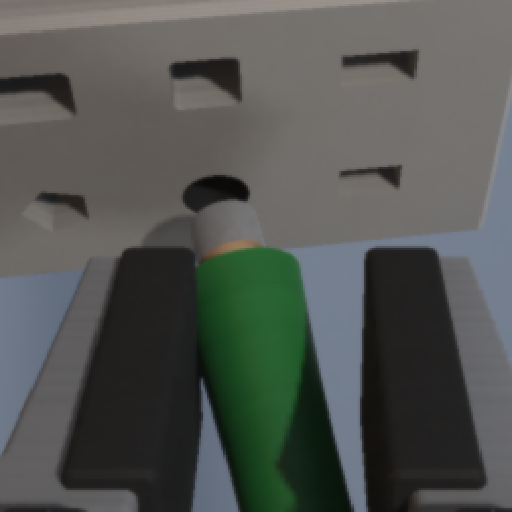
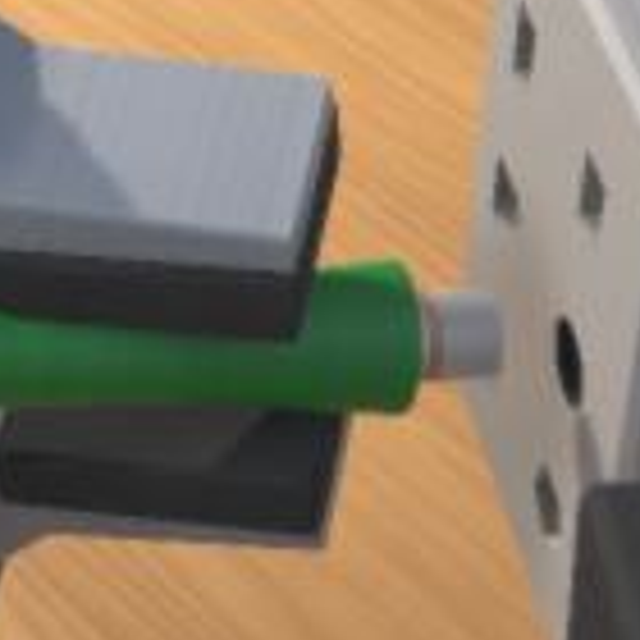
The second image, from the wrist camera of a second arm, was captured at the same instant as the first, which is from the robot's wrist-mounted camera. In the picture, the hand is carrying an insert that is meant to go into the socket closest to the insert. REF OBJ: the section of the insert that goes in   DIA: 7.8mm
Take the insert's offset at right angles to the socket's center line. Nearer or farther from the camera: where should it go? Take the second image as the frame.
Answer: nearer
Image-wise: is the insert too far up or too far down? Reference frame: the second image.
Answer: Too far up
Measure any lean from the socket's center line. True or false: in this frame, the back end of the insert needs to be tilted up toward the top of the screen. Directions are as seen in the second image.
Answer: False
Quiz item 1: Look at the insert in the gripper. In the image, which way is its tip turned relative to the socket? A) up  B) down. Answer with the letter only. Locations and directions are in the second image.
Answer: B
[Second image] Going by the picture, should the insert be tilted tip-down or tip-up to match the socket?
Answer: tip-up
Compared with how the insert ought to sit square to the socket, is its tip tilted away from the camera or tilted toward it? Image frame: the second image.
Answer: Away from the camera
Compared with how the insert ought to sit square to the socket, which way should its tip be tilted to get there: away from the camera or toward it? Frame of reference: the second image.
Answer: Toward it
